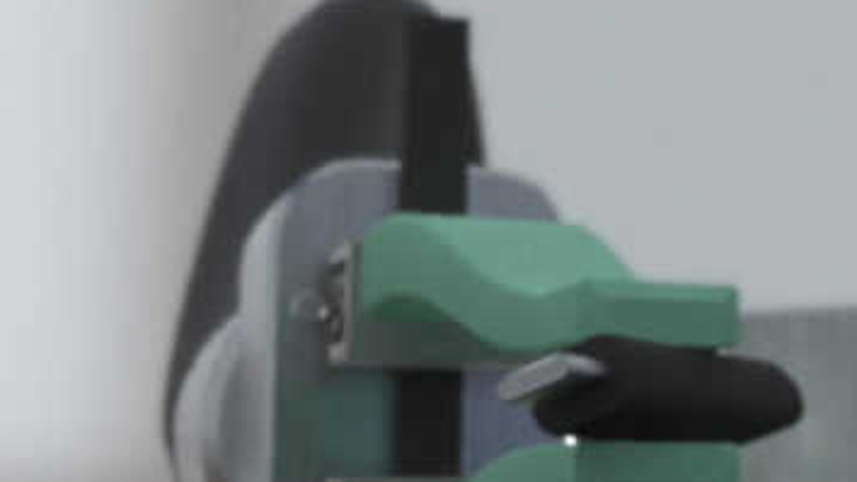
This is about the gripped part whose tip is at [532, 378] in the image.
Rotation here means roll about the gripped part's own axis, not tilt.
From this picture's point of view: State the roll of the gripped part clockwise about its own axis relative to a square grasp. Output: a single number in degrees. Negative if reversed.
-19.3
